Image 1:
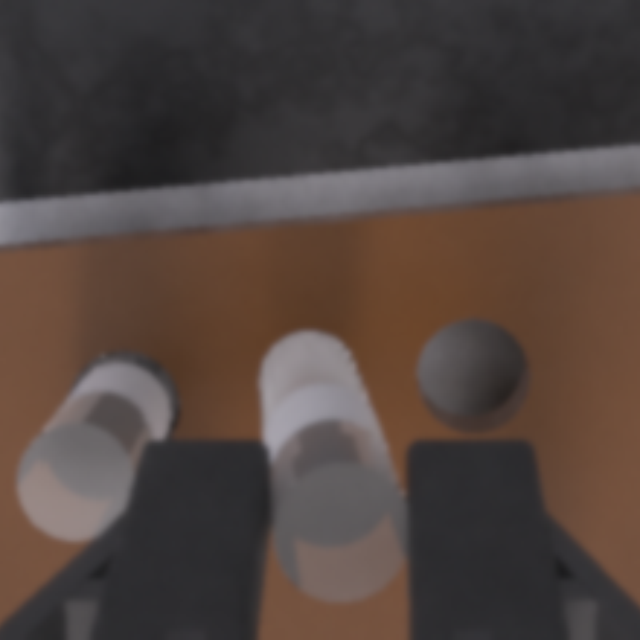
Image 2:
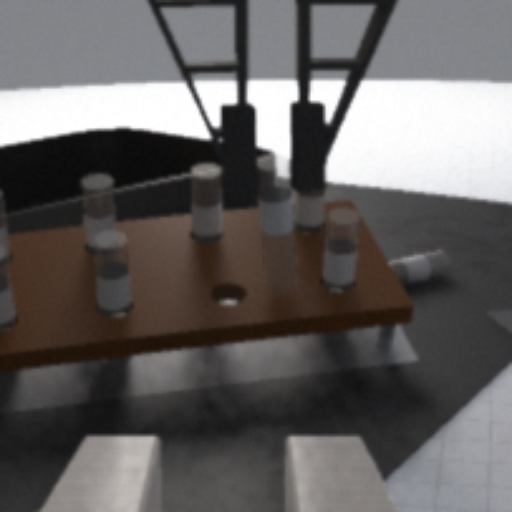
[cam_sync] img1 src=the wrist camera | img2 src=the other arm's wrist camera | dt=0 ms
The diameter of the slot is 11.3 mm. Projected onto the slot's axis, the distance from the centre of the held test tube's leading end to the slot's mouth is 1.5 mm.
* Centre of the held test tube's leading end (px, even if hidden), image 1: (308, 378)
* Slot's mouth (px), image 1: (473, 376)
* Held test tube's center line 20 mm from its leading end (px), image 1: (321, 436)
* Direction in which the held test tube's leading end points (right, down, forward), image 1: [-0.10, 0.04, 0.99]
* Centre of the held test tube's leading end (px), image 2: (281, 286)
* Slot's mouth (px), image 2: (228, 293)
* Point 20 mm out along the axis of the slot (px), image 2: (229, 237)
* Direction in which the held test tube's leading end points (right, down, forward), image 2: [0.08, 0.74, 0.66]
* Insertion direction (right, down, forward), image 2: [-0.02, 0.75, 0.67]
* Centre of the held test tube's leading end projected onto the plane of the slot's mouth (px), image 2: (281, 290)
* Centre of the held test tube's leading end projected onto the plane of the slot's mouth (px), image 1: (309, 375)
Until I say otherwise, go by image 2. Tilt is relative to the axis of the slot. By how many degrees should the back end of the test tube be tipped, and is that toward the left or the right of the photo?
6°, toward the right.
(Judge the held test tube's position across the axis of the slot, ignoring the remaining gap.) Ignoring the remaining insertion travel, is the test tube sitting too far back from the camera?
Yes.
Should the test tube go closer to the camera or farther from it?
Closer
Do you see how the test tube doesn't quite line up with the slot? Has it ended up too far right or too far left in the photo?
It's ended up too far right.
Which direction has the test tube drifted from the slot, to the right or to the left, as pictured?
It has drifted to the right.
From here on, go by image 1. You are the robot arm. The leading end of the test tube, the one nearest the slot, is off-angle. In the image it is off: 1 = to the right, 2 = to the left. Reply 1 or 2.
2
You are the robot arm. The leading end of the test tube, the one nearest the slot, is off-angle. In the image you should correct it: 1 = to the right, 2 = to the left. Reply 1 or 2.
1
